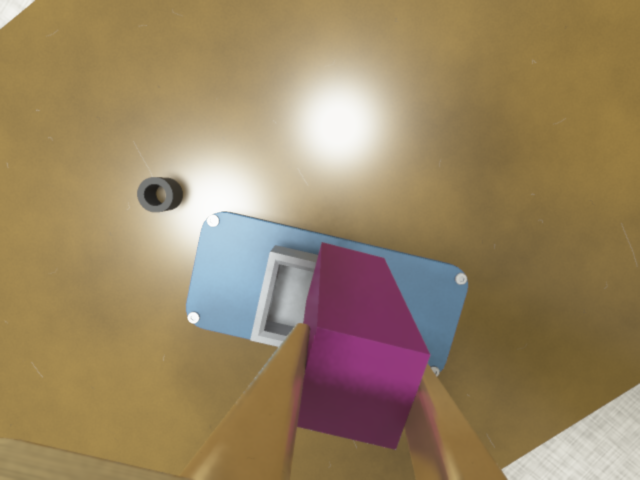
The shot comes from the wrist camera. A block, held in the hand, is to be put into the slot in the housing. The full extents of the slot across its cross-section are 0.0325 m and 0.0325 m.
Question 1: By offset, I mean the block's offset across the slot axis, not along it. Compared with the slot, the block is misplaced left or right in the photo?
Right
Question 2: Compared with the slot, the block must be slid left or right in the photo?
Left
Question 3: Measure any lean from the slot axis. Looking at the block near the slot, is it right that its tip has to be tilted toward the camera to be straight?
No
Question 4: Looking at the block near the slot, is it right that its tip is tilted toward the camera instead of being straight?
Yes
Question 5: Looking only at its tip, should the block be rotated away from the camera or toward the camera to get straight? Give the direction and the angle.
Away from the camera, 6°
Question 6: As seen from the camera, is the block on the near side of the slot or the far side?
near
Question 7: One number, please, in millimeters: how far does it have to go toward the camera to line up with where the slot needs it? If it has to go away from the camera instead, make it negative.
-13.0 mm
